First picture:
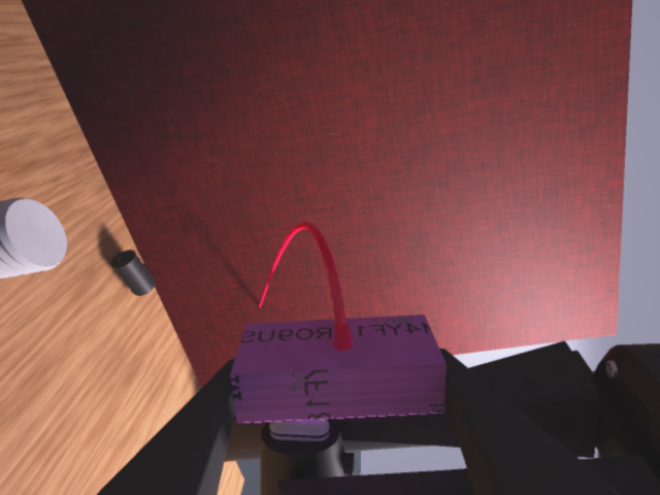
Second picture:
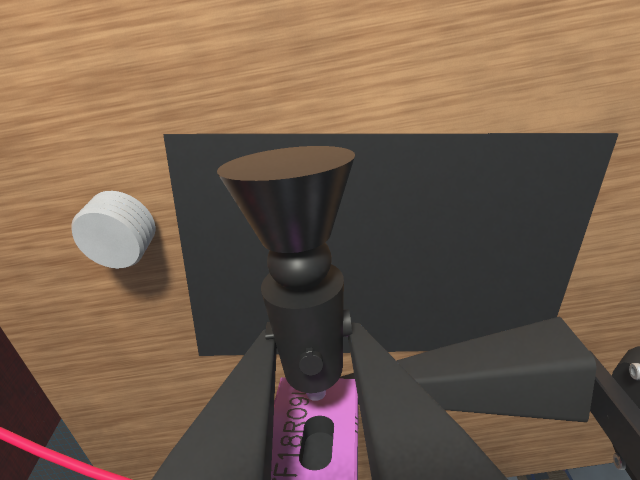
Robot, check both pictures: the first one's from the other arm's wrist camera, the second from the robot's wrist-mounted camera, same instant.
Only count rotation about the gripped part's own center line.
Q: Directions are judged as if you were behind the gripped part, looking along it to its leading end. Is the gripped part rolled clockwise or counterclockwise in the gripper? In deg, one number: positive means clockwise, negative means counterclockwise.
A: -0.5
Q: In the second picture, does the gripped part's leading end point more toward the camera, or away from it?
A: Away
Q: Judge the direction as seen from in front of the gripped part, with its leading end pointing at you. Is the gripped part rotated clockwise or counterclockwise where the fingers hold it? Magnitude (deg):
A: 0.5° clockwise
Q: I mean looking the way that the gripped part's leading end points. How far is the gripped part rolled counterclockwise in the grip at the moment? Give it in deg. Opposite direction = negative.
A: 0.5
